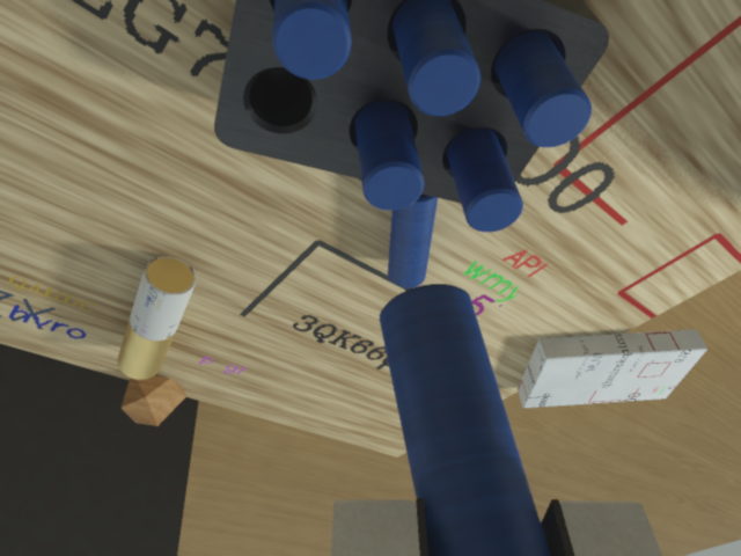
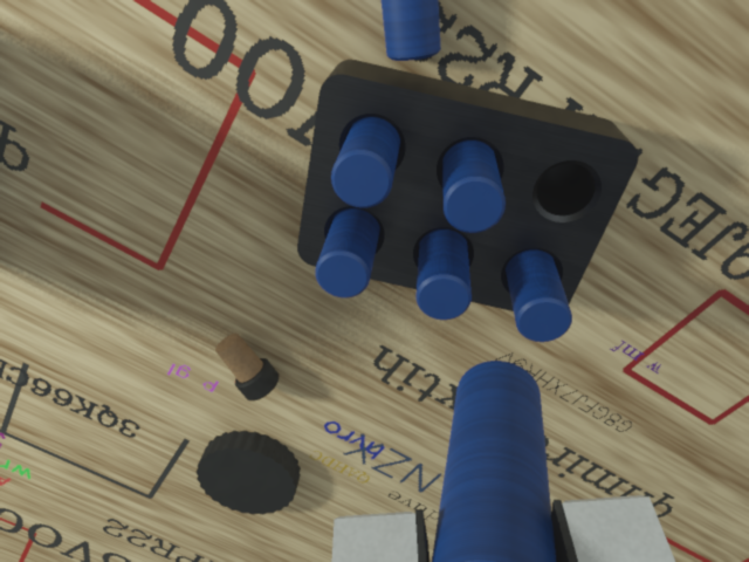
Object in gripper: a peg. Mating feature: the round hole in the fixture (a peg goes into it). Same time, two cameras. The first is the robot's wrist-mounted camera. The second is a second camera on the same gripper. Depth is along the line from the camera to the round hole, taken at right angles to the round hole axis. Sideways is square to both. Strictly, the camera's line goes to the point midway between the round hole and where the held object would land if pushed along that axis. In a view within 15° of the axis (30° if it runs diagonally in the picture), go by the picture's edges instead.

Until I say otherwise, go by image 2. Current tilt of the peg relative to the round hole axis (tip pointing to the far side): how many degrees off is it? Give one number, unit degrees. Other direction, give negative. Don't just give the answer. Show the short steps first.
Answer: Tip at [498, 393]
30 mm back along its center line: [495, 497]
If it were straight, that would be at [513, 520]
The difference has a component of 23.3 px to the near side
At about 4.06 px/mm, that's 23.3 / 4.06 = 5.7 mm
Its tail end leans asin(5.7 / 30) = 11° that way, so its tip points to the far side
So: 11

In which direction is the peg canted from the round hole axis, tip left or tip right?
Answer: Right
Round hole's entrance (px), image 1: [280, 102]
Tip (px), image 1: [423, 305]
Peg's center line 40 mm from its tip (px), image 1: [484, 540]
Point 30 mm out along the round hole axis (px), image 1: [278, 164]
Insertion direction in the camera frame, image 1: [-0.08, -0.75, 0.66]
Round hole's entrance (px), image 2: [566, 192]
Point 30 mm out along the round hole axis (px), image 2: [587, 234]
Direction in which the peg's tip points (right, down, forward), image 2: [0.22, -0.38, 0.90]
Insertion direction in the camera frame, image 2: [0.10, -0.53, 0.84]
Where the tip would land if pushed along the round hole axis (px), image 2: [476, 219]
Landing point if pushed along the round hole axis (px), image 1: [380, 76]

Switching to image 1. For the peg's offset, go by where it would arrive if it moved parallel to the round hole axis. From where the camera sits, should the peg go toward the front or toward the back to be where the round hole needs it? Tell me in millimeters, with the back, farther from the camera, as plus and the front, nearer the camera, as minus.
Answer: +6.7 mm

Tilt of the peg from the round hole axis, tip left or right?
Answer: Left
